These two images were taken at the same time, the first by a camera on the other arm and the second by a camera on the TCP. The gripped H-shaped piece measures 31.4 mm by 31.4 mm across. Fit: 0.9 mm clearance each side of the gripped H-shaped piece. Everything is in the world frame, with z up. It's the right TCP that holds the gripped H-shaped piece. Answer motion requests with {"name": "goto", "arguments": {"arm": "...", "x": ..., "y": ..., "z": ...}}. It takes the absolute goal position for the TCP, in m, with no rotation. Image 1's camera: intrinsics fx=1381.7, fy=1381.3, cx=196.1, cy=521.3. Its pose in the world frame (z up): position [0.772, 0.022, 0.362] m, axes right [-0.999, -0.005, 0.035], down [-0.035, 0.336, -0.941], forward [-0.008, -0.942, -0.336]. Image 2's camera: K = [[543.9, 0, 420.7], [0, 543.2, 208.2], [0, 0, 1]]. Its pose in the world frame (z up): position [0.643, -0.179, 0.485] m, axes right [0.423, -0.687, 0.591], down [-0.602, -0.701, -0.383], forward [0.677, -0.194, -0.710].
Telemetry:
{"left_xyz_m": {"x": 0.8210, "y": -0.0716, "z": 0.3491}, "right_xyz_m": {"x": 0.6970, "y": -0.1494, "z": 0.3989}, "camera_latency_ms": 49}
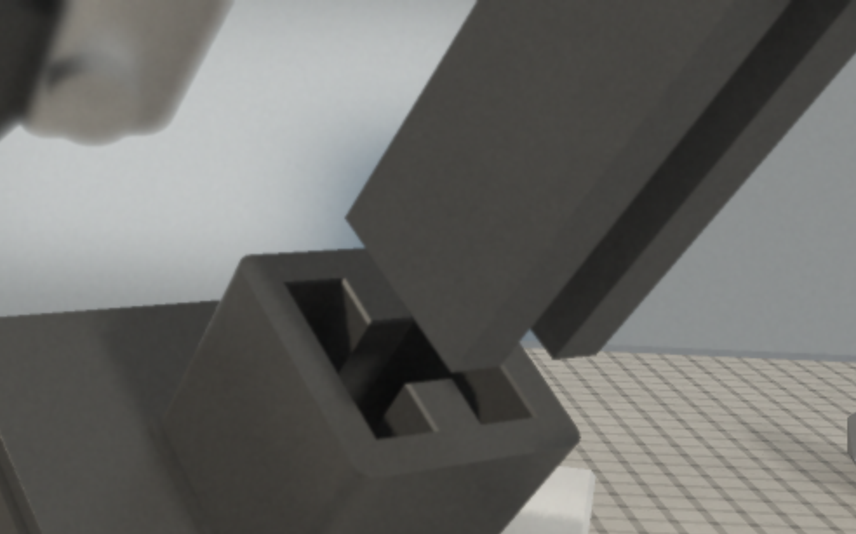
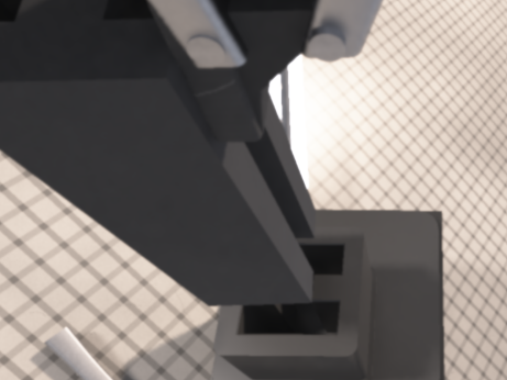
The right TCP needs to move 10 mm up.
{"name": "goto", "arguments": {"arm": "right", "x": 0.6970, "y": -0.1494, "z": 0.4089}}
